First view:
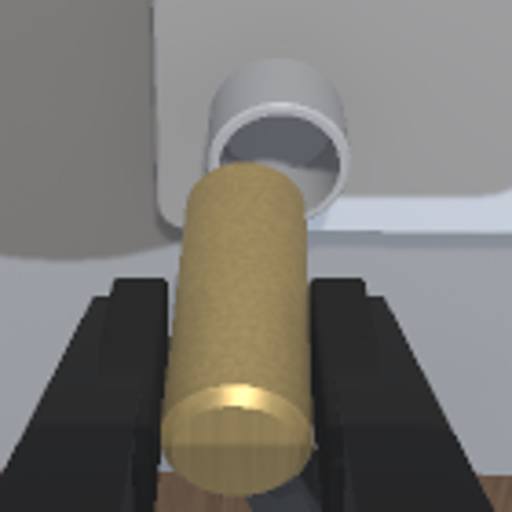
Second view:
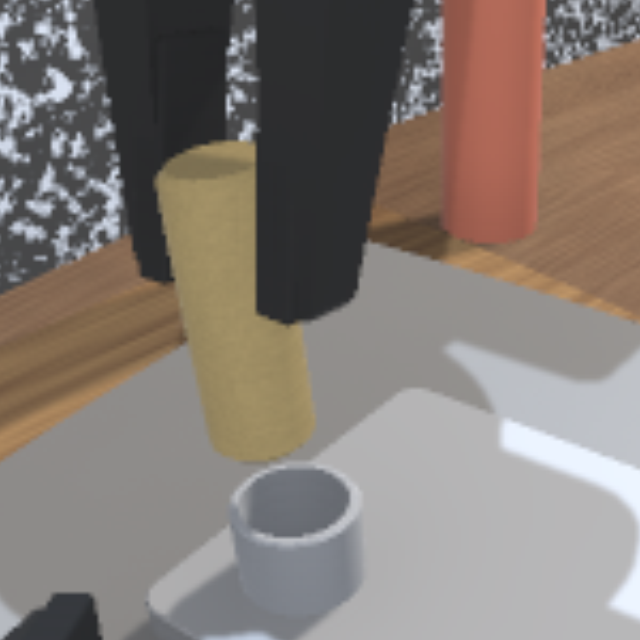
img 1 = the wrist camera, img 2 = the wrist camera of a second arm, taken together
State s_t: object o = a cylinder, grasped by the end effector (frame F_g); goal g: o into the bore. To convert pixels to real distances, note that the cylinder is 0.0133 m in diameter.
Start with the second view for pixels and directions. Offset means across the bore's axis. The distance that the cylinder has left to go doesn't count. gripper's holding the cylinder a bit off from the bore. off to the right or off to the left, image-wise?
to the left
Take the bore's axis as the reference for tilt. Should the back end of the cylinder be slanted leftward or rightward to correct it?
It should be slanted rightward.
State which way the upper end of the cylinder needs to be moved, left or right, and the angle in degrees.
Right, 3 degrees
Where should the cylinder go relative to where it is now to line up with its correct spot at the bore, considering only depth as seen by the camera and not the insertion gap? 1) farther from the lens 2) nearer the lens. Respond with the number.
2
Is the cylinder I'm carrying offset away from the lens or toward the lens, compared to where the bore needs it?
It's offset away from the lens.
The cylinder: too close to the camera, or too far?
Too far
